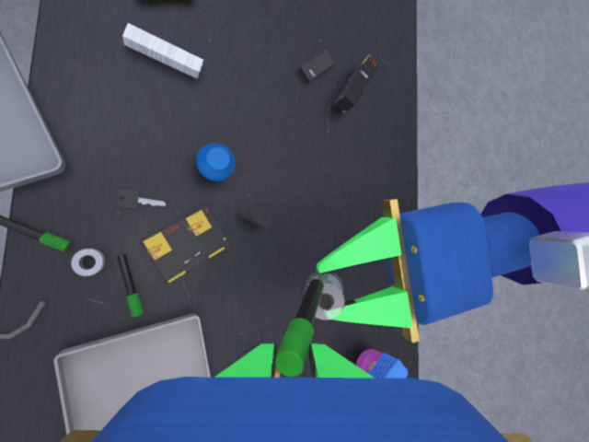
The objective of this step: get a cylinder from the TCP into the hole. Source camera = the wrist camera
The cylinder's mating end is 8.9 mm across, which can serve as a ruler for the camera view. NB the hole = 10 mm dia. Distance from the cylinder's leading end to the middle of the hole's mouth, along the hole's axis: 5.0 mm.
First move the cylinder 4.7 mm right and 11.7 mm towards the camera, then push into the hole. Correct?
Not yet. That move goes the wrong way. Tilt the cylinder's back end 10° right and 9° towards the camera, pivoting on its tip. Shift the cylinder 4.7 mm right and 11.7 mm away from the camera. Then guide it straight in.

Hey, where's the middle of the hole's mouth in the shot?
[325, 301]

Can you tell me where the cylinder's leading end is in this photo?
[316, 285]

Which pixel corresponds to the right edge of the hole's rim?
[333, 301]

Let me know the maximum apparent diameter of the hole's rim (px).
16

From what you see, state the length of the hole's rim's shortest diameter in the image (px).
16

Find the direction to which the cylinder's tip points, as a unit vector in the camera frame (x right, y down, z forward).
[0.25, -0.24, 0.94]

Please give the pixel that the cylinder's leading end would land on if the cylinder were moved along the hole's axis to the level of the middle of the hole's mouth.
[316, 283]

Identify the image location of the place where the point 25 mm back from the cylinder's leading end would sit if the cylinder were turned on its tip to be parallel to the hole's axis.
[316, 300]

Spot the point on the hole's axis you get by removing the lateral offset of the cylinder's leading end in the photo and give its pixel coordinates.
[325, 304]
